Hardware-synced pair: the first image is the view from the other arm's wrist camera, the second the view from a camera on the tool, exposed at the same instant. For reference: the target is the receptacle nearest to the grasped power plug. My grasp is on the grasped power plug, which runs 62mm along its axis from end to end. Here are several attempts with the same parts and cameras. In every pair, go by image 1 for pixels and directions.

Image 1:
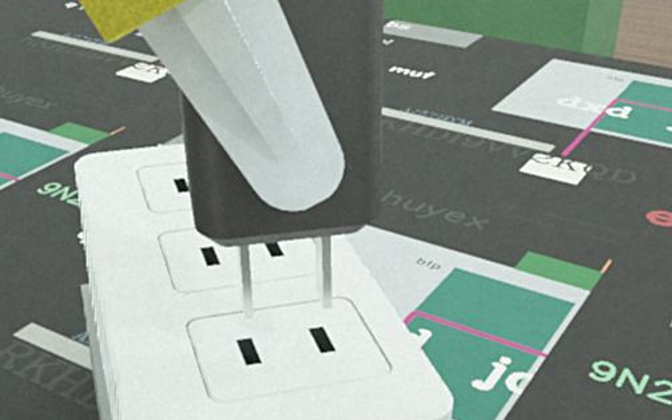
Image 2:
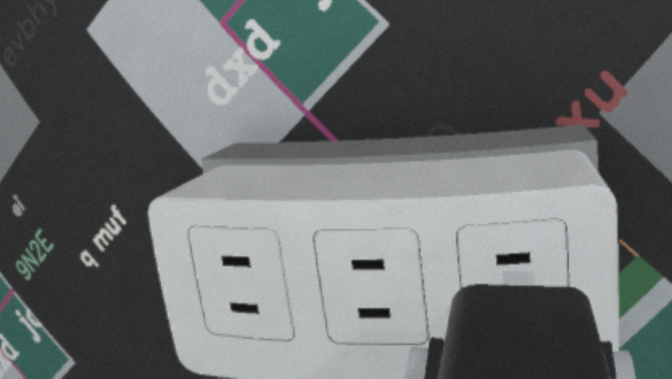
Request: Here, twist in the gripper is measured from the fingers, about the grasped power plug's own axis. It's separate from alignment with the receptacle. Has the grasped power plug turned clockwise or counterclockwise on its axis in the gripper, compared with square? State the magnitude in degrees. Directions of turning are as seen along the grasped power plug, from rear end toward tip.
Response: 0°
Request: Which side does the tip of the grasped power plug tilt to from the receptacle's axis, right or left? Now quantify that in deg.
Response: 2° right
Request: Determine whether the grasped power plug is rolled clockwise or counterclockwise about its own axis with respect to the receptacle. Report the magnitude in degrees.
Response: 7° clockwise
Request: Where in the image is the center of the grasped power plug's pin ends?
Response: (285, 304)
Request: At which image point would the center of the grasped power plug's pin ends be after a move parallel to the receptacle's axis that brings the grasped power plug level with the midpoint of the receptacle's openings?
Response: (285, 345)
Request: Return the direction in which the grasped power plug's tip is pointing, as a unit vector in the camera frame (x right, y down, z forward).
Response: [0.04, 0.86, 0.50]

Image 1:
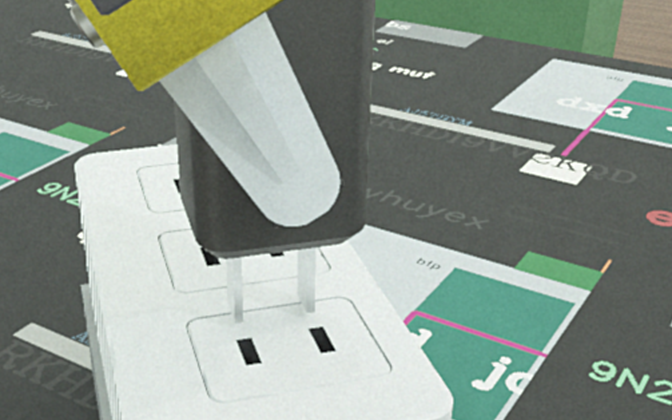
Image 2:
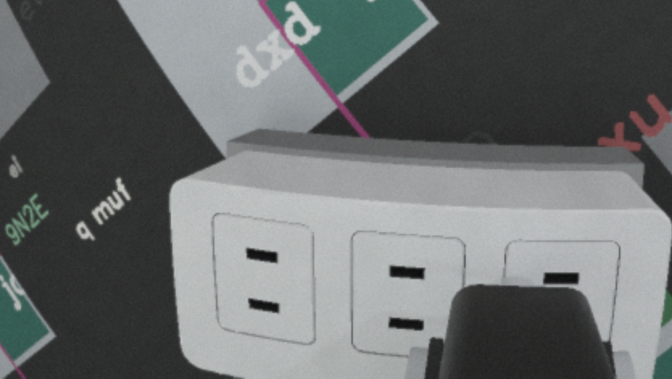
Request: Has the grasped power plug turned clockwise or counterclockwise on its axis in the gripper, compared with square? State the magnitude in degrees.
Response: 1° clockwise
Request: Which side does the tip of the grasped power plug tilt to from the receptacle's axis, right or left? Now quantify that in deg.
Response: 0°
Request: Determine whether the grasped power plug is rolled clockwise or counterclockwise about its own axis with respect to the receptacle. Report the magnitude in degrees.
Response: 1° clockwise
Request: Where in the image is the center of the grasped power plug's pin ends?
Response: (271, 309)
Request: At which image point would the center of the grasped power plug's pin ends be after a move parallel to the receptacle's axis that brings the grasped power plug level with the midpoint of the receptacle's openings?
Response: (271, 314)
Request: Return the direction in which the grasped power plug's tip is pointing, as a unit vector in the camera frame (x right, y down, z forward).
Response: [0.01, 0.86, 0.51]

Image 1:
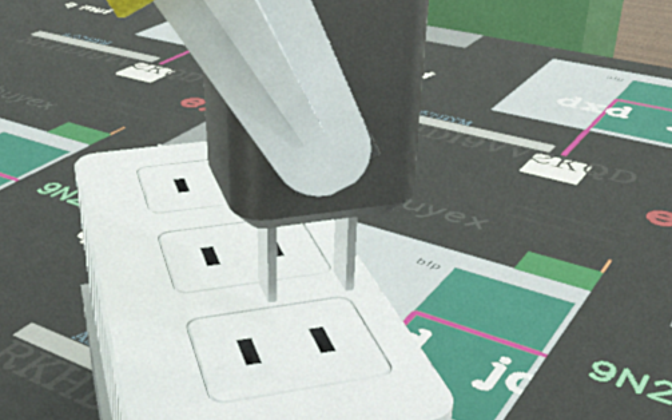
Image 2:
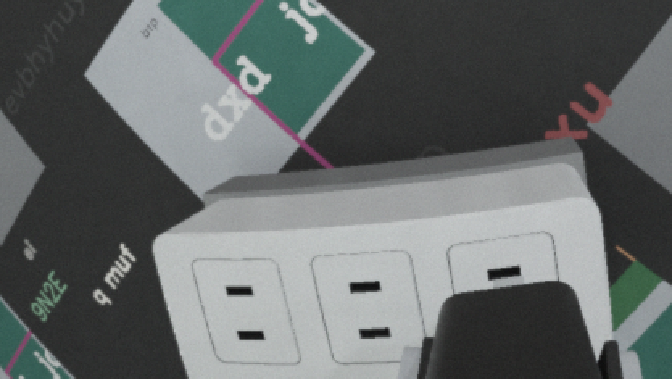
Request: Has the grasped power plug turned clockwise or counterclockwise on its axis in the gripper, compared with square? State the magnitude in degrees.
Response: 11° counterclockwise
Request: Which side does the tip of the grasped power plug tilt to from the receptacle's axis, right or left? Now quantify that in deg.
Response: 0°
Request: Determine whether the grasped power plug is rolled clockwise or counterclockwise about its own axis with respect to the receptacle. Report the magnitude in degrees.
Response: 0°
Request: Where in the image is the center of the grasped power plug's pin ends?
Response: (305, 287)
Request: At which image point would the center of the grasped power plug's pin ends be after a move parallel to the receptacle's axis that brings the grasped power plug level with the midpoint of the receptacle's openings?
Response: (305, 346)
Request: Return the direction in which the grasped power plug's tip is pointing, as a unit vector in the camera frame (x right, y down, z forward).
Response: [0.00, 0.86, 0.51]

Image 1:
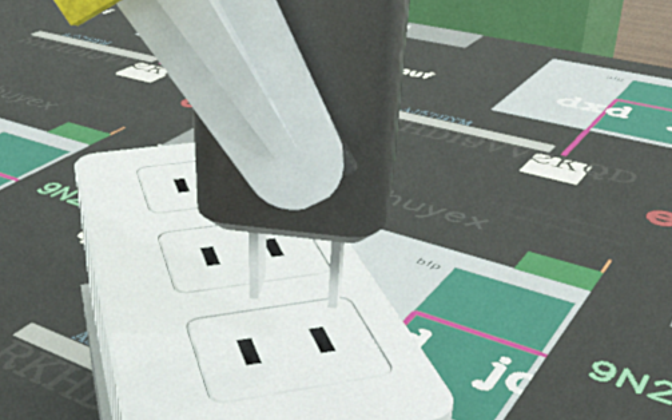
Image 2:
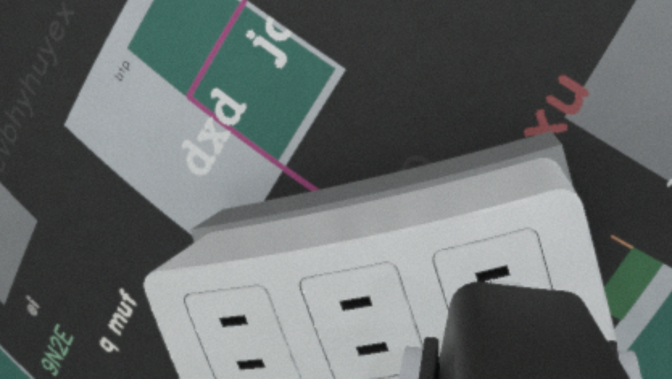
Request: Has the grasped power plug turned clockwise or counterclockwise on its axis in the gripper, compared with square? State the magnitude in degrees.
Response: 8° clockwise
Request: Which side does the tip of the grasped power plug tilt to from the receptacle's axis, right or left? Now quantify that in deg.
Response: 1° left
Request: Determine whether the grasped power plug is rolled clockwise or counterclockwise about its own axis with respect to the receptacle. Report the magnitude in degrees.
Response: 25° clockwise
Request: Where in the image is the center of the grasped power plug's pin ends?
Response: (295, 293)
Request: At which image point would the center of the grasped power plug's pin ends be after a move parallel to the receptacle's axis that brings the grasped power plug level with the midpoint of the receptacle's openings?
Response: (295, 344)
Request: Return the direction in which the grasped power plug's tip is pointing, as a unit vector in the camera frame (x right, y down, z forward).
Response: [-0.01, 0.82, 0.57]

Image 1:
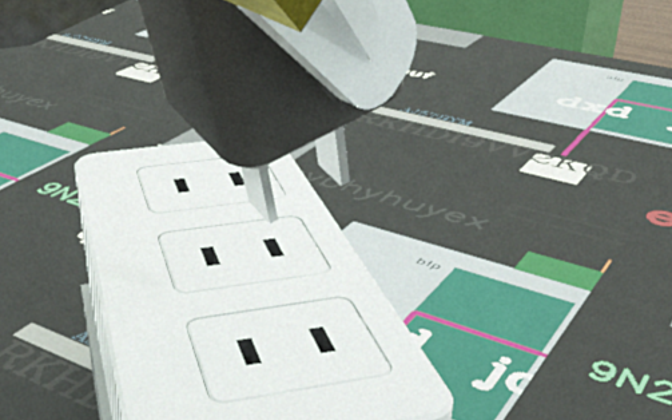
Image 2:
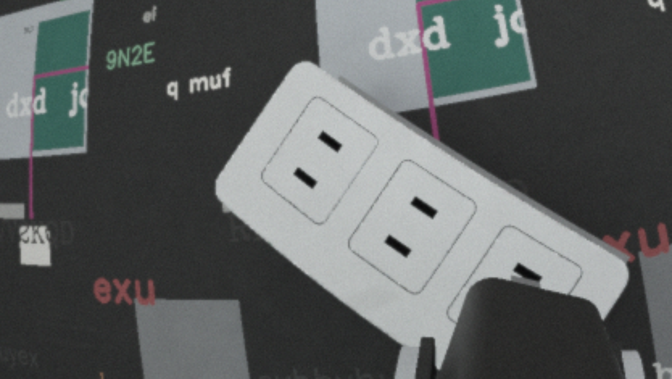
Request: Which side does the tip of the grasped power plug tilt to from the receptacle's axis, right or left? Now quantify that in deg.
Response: 8° right
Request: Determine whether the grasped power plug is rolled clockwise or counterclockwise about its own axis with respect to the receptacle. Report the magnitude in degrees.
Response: 15° counterclockwise
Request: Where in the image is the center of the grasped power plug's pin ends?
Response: (299, 193)
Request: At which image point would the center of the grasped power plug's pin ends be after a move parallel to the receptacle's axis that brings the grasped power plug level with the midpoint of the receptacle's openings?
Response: (298, 348)
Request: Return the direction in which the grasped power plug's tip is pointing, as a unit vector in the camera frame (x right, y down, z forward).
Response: [0.14, 0.67, 0.73]

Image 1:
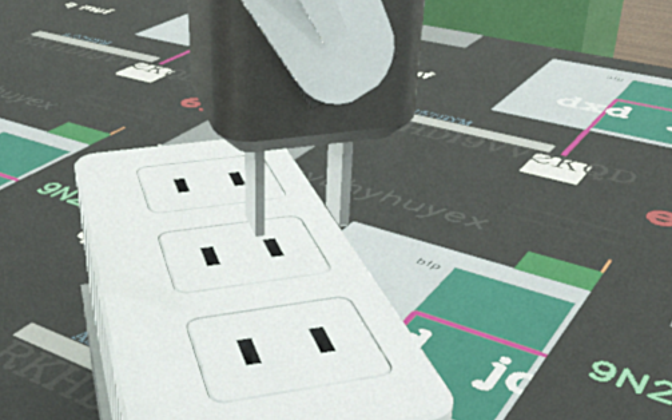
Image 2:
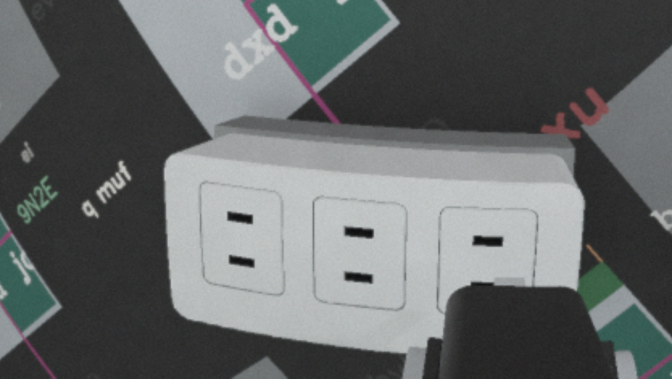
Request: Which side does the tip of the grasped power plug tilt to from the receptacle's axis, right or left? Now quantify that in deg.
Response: 1° left
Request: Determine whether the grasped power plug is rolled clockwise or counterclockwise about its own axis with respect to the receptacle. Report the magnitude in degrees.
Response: 0°
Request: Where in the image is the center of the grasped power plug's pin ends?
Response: (296, 222)
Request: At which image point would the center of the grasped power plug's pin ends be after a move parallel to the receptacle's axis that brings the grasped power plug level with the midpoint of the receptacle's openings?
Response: (295, 361)
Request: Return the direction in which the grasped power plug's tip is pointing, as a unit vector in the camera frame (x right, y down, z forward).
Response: [-0.01, 0.84, 0.54]
